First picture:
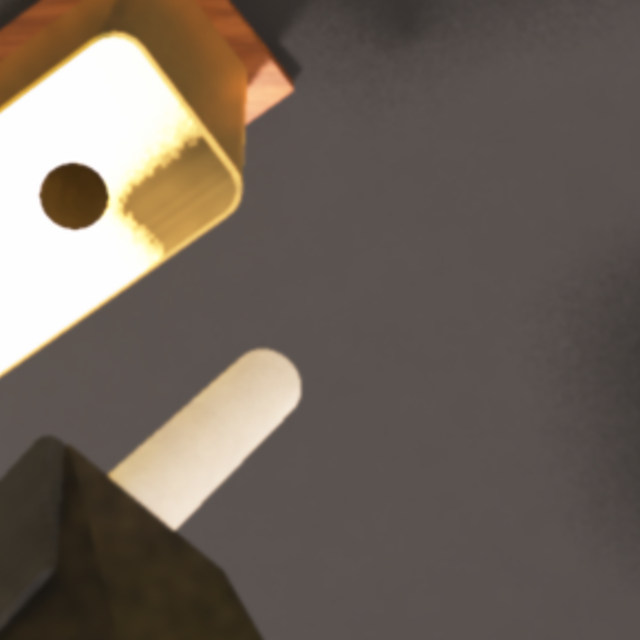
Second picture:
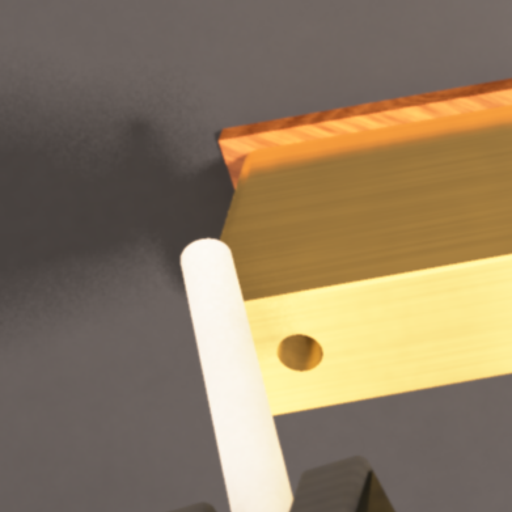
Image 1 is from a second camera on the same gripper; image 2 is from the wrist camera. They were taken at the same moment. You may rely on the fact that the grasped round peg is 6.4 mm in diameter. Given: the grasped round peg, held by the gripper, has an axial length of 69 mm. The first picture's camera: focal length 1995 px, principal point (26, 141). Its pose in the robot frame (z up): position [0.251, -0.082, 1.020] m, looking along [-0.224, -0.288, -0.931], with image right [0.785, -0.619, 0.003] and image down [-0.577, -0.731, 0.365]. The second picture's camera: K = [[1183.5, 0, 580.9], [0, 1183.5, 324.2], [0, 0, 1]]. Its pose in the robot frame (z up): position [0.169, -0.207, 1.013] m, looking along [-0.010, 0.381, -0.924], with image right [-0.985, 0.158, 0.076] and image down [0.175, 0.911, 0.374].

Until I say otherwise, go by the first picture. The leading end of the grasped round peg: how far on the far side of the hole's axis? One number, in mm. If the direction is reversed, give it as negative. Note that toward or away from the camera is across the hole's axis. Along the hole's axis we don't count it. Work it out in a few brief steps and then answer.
The first picture: tip at (266, 384), hole at (73, 196)
The second picture: tip at (206, 258), hole at (300, 353)
Let g be the gap along the axis, d the offset away from the first picture's camera, and s the offset to the right in the first picture
s ≈ 20.2 mm
In the first picture it looks 9.5 mm out along the axis: 0.26 g + 0.94 d - 0.2 s = 9.5
In the second picture it looks -10.5 mm out along the axis: 0.57 g - 0.76 d - 0.32 s = -10.5
Solving: g = 8.9 mm, d = 12.0 mm
So: 12.0
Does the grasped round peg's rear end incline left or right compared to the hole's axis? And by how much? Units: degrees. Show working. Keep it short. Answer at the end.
Tip at (266, 384)
20 mm back along its center line: (190, 455)
If it were straight, that would be at (265, 467)
The difference has a component of 75.4 px left
At about 12.49 px/mm, that's 75.4 / 12.49 = 6.0 mm
Its rear end leans asin(6.0 / 20) = 17° that way, so its tip points right
So: left, 17°
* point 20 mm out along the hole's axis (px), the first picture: (51, 254)
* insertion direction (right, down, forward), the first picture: [0.12, -0.22, 0.97]
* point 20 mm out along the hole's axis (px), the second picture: (286, 436)
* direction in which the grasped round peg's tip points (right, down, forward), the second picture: [-0.35, -0.64, 0.68]
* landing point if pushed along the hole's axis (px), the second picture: (216, 227)
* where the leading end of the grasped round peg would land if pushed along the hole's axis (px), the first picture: (266, 352)
